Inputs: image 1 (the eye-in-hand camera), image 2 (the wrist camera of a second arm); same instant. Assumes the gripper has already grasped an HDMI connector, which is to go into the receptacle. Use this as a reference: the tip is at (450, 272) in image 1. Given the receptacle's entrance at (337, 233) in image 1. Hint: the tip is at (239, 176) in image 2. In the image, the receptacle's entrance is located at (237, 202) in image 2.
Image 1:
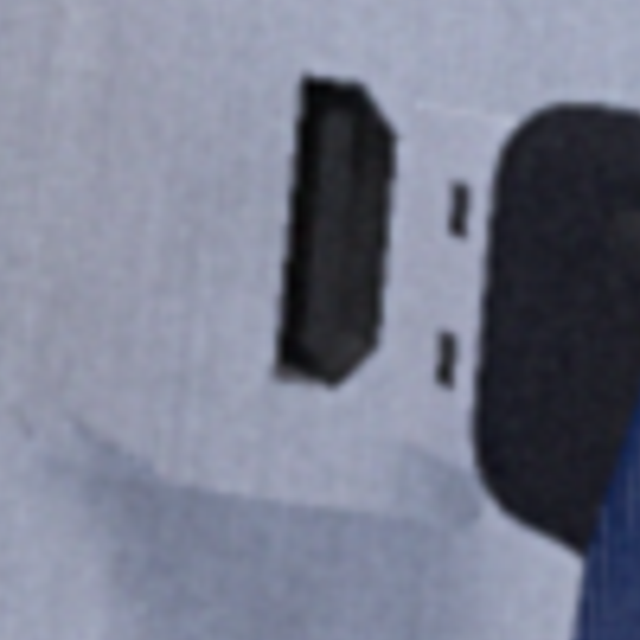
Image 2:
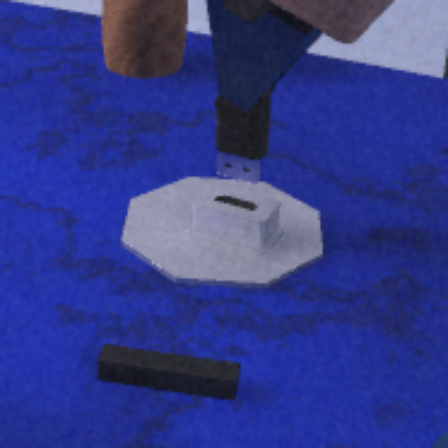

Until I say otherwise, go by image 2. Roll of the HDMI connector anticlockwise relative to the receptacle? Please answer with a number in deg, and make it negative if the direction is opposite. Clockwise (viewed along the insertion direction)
0

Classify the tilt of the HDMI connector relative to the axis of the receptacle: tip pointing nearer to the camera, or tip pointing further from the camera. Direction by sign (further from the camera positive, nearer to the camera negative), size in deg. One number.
0

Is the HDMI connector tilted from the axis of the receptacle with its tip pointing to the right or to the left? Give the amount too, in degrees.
0 degrees
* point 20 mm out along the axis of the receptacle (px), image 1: (601, 324)
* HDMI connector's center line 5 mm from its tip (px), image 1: (517, 296)
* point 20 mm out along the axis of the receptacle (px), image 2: (241, 147)
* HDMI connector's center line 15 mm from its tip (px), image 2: (242, 134)
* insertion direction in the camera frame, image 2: [-0.01, 0.91, 0.42]
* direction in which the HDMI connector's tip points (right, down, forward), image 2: [-0.01, 0.91, 0.42]
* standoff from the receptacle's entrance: 10 mm
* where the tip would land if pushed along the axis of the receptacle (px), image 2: (237, 202)
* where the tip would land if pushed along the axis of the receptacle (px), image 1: (337, 233)
